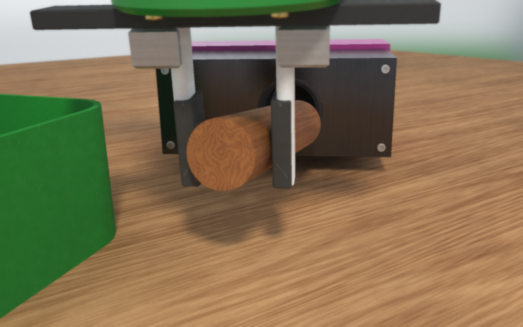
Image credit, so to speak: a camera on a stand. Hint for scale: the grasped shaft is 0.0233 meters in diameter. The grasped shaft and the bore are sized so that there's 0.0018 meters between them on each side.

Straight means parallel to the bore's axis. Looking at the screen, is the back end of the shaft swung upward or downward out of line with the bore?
upward
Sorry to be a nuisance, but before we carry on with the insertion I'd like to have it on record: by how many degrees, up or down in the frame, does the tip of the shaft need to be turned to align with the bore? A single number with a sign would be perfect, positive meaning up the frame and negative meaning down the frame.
+7.1°
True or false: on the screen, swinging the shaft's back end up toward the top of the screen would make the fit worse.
True
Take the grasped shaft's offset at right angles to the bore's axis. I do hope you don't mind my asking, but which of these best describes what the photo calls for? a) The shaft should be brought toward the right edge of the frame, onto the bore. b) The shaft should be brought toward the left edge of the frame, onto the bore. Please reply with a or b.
b
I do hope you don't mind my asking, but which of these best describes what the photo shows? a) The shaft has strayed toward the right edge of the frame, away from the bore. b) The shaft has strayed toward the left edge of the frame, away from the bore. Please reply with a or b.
a
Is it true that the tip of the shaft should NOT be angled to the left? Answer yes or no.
no
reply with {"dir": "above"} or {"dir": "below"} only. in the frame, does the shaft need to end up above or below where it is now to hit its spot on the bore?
{"dir": "above"}
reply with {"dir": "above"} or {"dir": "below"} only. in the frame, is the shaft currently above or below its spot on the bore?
{"dir": "below"}
